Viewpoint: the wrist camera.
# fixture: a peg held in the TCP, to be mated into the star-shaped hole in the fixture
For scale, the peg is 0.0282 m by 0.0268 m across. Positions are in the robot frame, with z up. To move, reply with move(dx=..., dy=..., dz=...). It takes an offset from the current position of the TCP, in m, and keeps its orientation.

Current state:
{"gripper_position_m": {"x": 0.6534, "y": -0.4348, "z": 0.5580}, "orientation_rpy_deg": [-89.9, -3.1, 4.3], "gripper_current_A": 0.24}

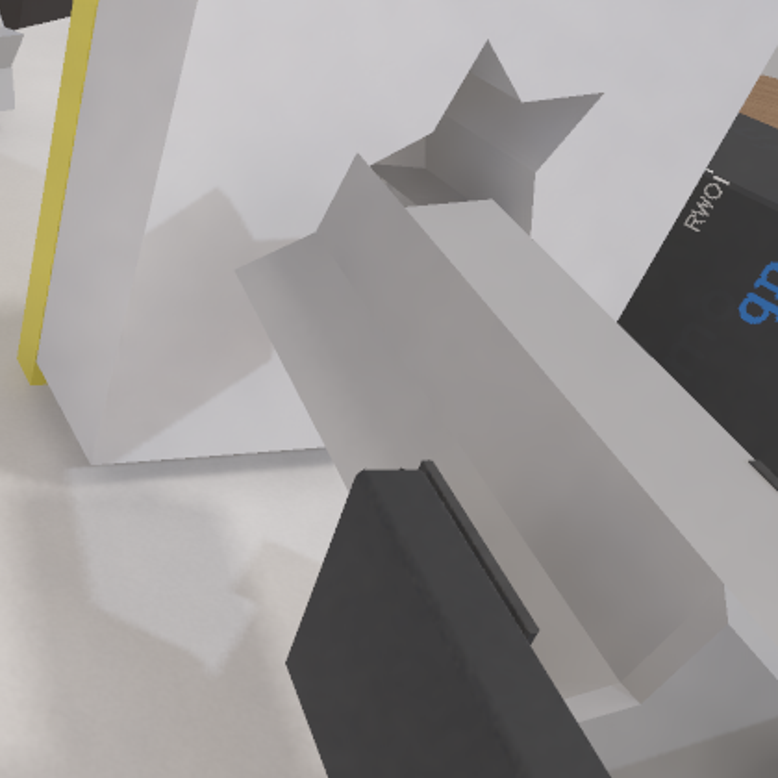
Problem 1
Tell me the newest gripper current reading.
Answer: 0.24 A
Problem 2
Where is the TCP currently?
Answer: {"x": 0.6534, "y": -0.4348, "z": 0.5580}
